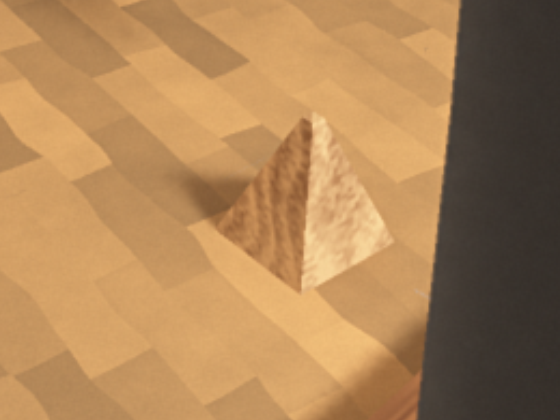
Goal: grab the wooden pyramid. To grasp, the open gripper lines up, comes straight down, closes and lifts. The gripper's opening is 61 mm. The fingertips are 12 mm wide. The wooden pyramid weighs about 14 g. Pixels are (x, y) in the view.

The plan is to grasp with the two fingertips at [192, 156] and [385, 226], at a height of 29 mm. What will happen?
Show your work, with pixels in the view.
Way in: clear.
Between the pads: nothing. They close 2 mm to the side of it.
Answer: The fingers miss it, and close on air.
